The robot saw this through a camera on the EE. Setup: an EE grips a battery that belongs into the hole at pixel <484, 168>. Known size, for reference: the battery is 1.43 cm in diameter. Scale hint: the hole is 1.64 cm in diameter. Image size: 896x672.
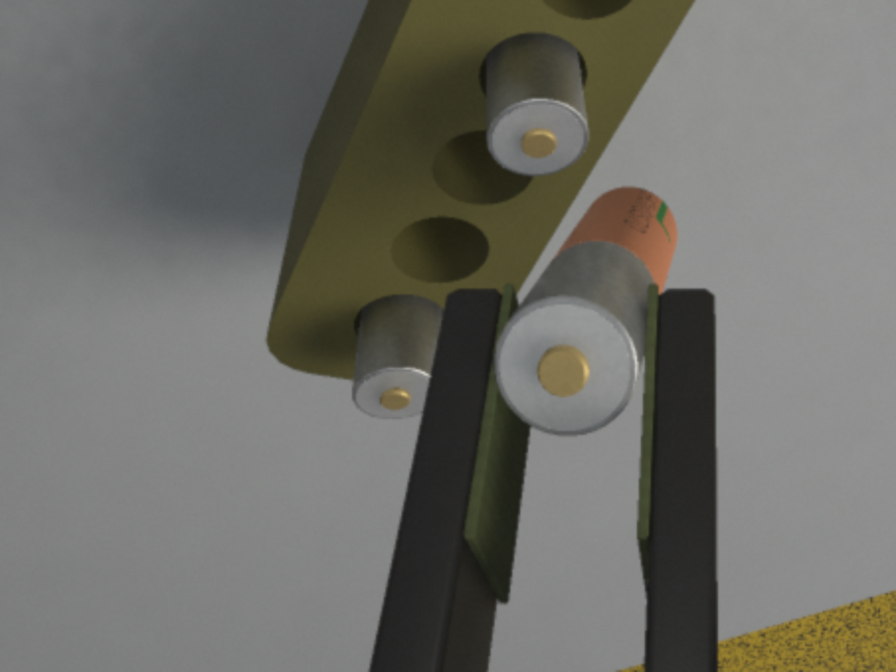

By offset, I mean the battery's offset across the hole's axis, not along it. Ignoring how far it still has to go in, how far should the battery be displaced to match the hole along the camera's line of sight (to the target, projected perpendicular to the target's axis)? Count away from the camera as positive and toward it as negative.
+2.7 mm
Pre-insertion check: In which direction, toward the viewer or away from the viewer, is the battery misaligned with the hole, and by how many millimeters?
Toward the viewer, 2.7 mm
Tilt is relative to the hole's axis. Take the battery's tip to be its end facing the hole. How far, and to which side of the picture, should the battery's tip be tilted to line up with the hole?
13° to the left
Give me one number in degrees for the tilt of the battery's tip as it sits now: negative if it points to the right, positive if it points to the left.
-13°
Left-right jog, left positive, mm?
21.4 mm
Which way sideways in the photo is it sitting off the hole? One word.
right
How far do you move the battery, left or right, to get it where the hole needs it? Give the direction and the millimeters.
21.4 mm left
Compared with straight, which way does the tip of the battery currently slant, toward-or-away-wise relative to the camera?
Away from the camera
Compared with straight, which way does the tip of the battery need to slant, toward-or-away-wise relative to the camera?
Toward the camera
